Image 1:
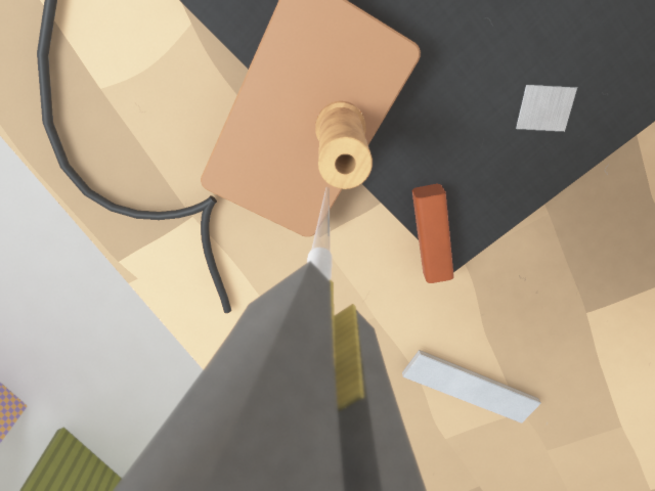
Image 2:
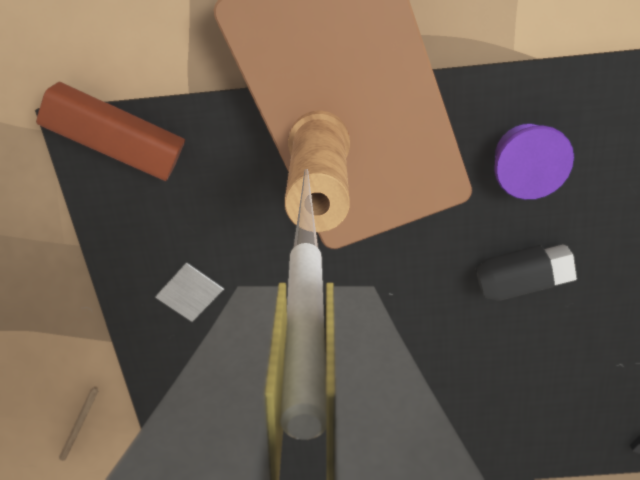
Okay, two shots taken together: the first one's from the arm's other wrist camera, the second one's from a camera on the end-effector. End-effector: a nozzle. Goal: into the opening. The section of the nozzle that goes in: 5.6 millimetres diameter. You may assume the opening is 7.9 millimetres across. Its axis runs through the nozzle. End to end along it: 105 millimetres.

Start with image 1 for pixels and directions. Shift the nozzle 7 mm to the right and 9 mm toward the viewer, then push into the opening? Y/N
No. Tilt the nozzle's back end 2 degrees to the right, pivoting on its leading end. Then make that move, and guide it straight in.
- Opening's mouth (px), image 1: (345, 164)
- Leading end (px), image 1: (327, 188)
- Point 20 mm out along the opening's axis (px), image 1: (347, 182)
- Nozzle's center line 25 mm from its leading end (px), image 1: (324, 215)
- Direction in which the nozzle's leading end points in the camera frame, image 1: [0.04, -0.46, 0.89]
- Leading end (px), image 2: (306, 170)
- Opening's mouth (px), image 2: (317, 204)
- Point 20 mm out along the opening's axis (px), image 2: (316, 234)
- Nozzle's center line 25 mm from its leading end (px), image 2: (306, 203)
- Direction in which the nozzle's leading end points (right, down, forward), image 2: [-0.03, -0.44, 0.90]
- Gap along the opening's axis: 0 mm
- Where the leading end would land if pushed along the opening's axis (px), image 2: (306, 170)
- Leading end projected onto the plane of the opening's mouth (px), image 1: (327, 188)
